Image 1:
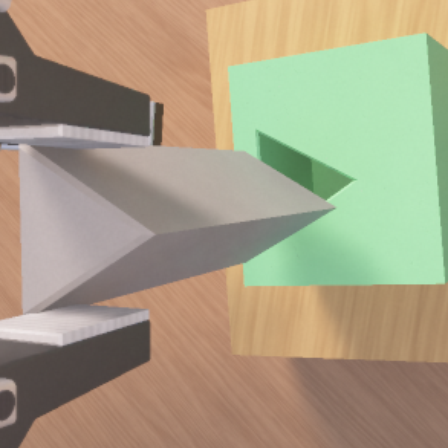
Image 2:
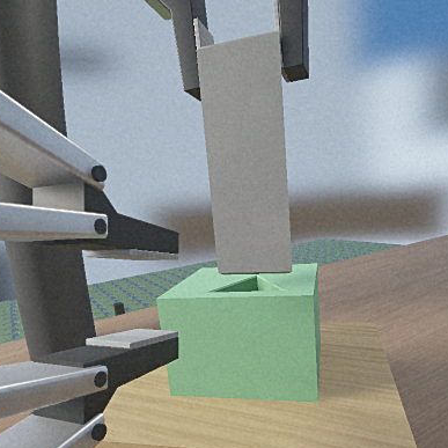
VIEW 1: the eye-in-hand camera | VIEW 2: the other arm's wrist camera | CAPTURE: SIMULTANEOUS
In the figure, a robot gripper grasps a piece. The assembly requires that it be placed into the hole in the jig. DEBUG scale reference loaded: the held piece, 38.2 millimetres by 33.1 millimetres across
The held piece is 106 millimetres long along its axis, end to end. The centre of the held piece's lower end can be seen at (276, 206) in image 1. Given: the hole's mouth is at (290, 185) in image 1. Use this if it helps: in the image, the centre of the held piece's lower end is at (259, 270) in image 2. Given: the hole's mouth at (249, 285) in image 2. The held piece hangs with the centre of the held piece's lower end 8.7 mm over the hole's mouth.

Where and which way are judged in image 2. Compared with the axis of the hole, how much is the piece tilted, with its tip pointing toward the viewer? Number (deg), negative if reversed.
1
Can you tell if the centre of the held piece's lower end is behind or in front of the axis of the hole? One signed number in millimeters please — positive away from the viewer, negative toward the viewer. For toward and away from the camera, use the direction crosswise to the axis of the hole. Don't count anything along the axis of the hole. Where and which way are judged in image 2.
-3.5
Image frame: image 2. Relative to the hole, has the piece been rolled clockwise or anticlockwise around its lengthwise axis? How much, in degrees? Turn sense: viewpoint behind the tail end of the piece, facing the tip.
Clockwise, 4°
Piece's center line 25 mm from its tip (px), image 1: (242, 210)
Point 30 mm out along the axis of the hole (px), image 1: (251, 187)
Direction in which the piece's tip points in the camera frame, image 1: [0.42, -0.03, 0.91]
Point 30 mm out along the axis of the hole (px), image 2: (244, 229)
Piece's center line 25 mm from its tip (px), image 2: (256, 222)
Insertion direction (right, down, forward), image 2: [0.09, 0.97, 0.23]
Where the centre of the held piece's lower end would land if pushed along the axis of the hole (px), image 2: (261, 286)
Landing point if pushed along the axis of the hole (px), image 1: (286, 205)
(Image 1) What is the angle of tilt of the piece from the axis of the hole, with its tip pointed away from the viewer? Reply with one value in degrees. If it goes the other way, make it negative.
1
